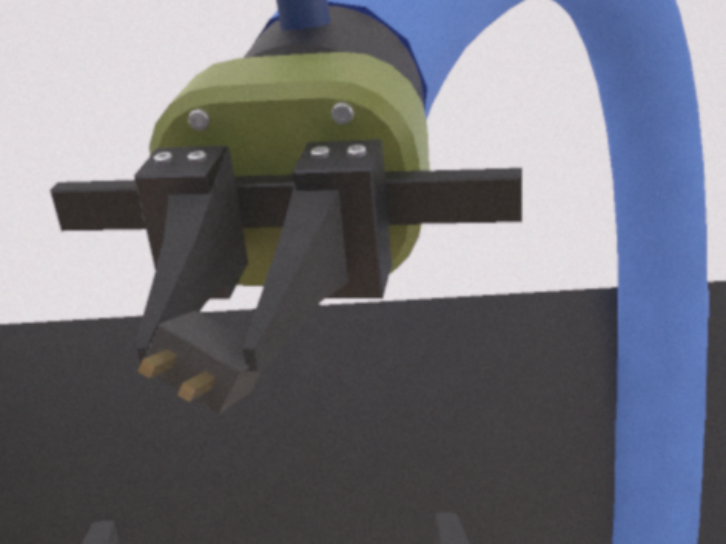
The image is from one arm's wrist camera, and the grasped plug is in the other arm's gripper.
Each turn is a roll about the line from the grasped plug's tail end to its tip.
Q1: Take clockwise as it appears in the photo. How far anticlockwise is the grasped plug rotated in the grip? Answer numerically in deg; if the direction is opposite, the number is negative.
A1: -29.1

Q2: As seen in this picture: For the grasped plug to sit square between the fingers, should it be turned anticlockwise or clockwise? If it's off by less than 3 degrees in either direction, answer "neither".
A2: anticlockwise

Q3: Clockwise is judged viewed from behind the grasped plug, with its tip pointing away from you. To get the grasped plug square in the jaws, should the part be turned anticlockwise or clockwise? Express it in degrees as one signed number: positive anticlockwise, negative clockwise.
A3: -29.1
